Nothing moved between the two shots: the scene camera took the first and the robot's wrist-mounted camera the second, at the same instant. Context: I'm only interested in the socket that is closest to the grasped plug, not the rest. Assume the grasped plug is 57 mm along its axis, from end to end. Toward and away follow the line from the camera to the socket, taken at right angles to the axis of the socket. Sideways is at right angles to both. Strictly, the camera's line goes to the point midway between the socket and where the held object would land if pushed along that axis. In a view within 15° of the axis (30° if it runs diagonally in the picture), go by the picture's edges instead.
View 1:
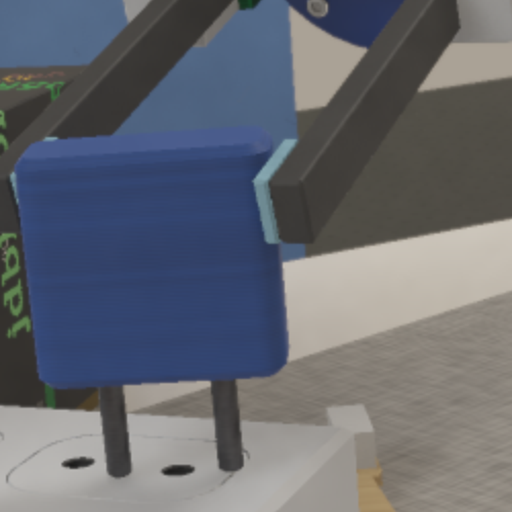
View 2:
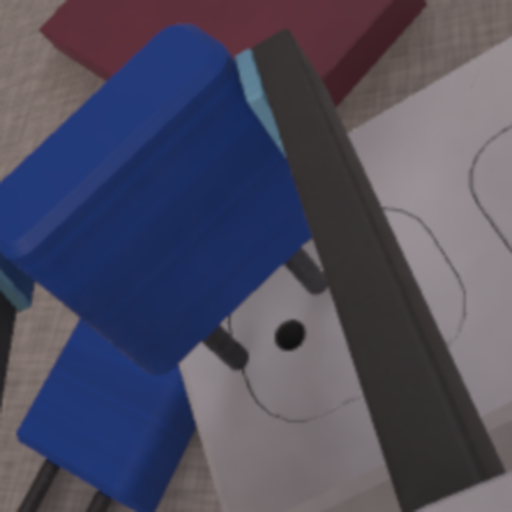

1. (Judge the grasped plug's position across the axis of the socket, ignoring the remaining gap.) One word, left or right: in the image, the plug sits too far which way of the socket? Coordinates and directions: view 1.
right

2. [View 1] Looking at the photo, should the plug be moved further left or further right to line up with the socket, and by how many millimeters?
Further left, 8 mm

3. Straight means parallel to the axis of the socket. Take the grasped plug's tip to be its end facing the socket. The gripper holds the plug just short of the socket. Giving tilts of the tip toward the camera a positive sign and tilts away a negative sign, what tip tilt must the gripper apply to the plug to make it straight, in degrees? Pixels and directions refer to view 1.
+2°

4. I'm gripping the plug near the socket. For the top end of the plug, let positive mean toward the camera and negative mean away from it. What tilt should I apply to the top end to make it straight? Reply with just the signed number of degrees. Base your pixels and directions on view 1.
-2

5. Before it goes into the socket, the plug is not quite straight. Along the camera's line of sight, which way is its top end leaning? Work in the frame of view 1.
Toward the camera

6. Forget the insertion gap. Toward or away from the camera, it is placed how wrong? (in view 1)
Too much toward the camera

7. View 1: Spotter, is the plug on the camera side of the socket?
Yes

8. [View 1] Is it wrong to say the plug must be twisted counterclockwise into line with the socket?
Yes

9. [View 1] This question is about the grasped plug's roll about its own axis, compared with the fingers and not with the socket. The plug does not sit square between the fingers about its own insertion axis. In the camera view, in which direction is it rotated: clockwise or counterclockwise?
Counterclockwise

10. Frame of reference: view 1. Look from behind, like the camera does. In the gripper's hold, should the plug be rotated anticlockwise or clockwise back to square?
It should be rotated clockwise by 21 degrees.

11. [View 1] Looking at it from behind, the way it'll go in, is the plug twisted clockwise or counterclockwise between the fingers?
counterclockwise
